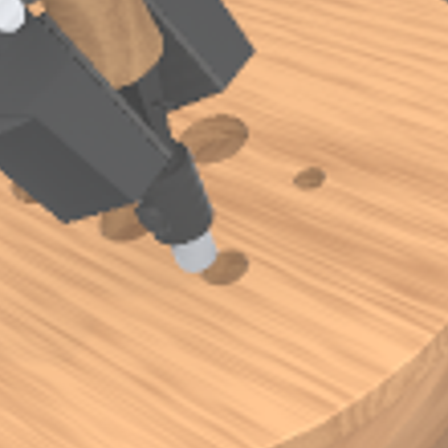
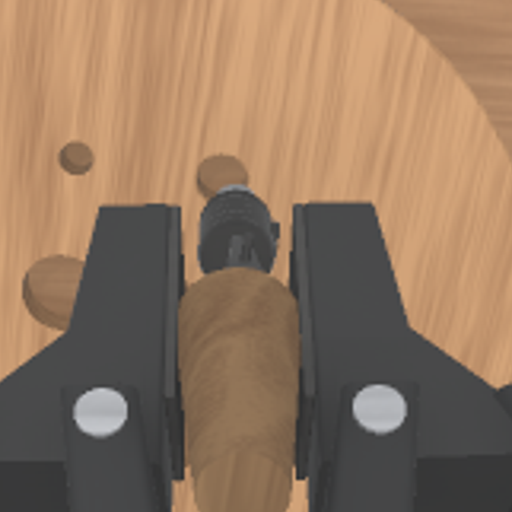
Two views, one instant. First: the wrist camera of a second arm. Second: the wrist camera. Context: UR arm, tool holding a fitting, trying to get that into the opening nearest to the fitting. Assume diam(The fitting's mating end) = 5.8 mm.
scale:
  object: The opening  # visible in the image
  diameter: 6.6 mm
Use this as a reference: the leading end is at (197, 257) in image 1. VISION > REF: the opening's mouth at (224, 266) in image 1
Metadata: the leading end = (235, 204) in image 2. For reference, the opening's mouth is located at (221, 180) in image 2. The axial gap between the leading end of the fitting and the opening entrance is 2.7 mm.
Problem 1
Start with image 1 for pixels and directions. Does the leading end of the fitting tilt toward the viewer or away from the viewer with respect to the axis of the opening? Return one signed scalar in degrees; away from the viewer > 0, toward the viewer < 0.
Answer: -0.6
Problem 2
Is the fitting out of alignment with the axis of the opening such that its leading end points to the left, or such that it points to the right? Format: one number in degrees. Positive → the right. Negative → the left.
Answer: 1.6
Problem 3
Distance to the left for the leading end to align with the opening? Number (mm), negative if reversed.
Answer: -3.0
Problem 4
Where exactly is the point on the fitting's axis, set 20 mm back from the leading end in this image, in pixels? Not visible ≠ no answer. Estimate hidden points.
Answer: (153, 152)
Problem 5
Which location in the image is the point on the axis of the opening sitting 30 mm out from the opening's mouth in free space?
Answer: (166, 103)
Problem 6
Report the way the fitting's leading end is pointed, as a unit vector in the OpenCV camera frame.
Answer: [0.29, 0.71, 0.64]
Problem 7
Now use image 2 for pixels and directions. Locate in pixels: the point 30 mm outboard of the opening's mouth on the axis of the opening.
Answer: (216, 262)
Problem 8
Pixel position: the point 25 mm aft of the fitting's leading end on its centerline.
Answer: (237, 282)
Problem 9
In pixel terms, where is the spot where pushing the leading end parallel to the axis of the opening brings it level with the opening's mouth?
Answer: (235, 198)
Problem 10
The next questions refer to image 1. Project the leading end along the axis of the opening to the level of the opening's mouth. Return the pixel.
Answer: (202, 270)
